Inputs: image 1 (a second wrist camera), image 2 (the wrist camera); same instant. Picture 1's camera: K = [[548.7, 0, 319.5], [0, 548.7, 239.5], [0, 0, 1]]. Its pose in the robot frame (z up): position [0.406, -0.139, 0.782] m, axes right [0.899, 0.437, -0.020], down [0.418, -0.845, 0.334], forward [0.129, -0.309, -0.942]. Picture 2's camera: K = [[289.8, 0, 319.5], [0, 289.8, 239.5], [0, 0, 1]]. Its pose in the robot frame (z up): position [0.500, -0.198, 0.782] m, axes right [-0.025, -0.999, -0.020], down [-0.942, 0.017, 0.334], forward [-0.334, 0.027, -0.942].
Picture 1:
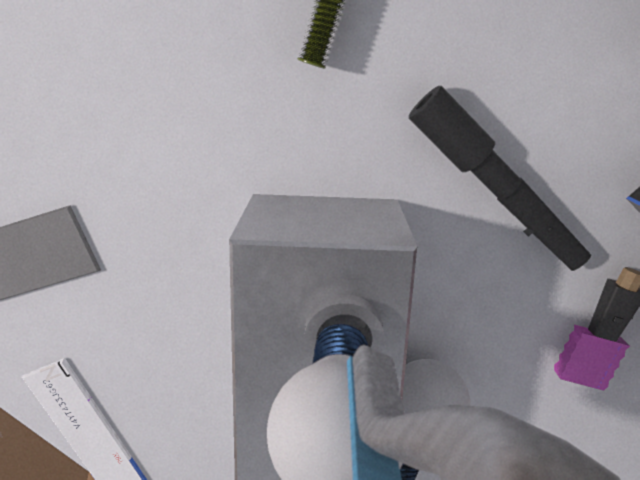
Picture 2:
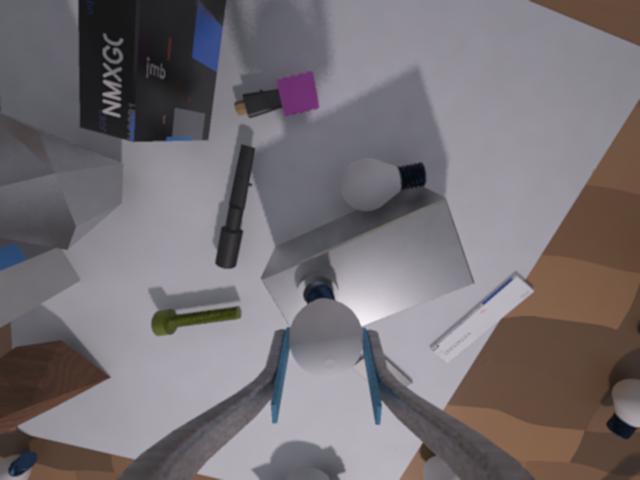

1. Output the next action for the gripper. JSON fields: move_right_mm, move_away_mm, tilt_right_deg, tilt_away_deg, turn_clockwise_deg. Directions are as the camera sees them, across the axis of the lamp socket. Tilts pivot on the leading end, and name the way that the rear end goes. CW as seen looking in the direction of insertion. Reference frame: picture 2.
{"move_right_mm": -1.3, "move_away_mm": -0.1, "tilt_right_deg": -5, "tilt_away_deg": 0, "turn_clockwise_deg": 0}
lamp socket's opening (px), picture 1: x=344, y=339
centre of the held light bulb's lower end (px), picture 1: x=341, y=345
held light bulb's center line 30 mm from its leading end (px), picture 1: x=336, y=444
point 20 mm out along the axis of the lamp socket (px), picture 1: x=346, y=392
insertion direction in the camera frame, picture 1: [0.02, -0.33, 0.94]
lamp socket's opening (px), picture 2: x=317, y=294
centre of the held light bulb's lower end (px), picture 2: x=320, y=295
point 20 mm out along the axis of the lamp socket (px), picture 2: x=316, y=323
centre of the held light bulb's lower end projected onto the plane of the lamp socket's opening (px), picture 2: x=320, y=295
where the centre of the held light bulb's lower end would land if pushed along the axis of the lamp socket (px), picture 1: x=341, y=343

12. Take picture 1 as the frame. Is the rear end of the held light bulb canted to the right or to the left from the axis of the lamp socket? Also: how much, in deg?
left, 3°
